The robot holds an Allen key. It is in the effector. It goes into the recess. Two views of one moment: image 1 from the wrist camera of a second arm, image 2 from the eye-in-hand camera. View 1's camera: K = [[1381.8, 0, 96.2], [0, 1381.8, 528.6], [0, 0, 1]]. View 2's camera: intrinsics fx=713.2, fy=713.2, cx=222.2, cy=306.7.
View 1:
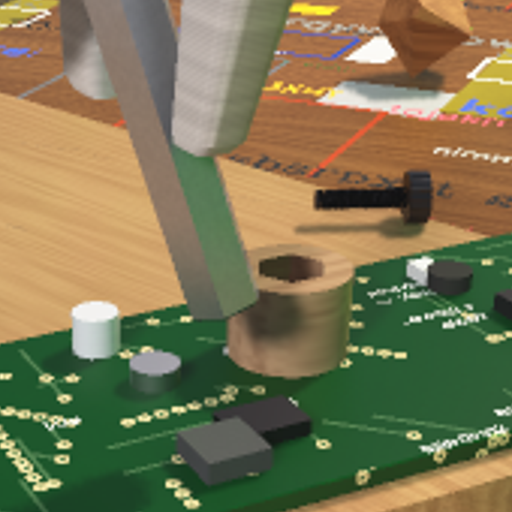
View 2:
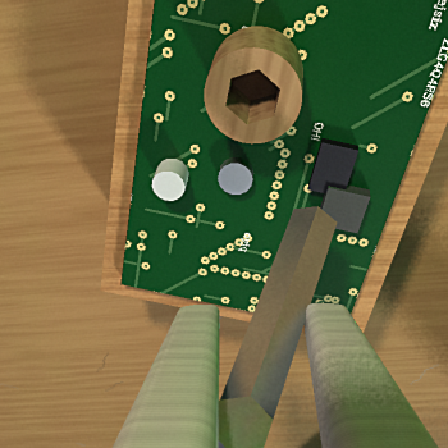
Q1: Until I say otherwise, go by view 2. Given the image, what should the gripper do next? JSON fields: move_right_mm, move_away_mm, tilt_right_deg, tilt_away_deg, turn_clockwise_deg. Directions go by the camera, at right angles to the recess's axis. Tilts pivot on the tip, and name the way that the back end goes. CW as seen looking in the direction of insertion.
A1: {"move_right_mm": -12.6, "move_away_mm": -21.3, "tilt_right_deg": 12, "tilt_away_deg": -14, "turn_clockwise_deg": 2}
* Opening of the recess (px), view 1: (291, 268)
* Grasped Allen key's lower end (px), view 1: (226, 306)
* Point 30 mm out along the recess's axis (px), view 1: (303, 44)
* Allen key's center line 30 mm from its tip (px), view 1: (148, 68)
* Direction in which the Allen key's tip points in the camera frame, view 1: [0.33, 0.81, 0.48]
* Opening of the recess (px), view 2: (252, 97)
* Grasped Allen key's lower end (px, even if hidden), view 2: (313, 222)
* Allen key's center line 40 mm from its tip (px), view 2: (251, 398)
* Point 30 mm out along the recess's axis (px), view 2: (237, 176)
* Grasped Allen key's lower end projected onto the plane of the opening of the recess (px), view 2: (313, 210)
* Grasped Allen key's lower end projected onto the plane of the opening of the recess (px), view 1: (225, 341)
